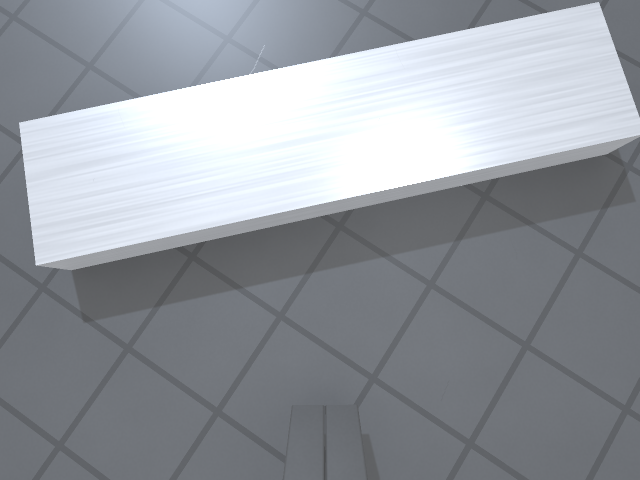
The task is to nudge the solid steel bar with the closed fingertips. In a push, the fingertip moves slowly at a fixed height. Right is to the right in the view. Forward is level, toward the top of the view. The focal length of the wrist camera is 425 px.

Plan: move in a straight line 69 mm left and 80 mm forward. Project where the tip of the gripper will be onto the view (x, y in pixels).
[106, 151]

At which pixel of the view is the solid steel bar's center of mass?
[328, 139]

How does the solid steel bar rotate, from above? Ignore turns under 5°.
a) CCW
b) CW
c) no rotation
b

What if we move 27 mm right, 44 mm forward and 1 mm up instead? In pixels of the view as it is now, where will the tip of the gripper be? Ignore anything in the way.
[415, 264]
